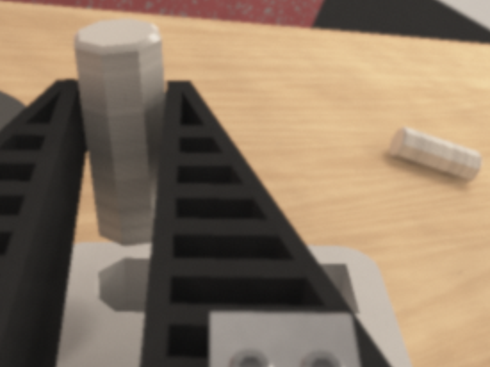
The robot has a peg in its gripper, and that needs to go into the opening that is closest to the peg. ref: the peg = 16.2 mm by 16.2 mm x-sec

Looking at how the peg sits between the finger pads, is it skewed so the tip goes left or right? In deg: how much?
right, 3 deg

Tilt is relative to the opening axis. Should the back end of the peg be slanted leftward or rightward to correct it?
It should be slanted rightward.

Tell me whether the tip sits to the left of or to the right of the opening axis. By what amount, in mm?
right, 0.2 mm

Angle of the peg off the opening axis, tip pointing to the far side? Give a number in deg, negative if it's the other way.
0

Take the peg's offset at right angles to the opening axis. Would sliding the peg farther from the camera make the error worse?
Yes

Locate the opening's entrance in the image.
[137, 283]

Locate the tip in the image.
[135, 226]

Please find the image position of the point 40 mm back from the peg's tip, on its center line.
[118, 54]

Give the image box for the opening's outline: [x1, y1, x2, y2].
[94, 257, 179, 312]

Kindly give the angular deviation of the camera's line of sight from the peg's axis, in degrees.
55 deg

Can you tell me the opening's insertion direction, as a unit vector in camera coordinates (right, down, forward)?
[0.00, 0.87, 0.49]

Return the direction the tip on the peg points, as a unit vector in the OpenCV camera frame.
[0.05, 0.87, 0.49]

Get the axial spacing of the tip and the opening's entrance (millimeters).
12.9 mm

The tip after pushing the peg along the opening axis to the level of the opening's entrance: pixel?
[137, 273]

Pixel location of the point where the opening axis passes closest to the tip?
[135, 236]

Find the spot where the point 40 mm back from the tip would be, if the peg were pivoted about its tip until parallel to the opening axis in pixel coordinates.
[128, 54]
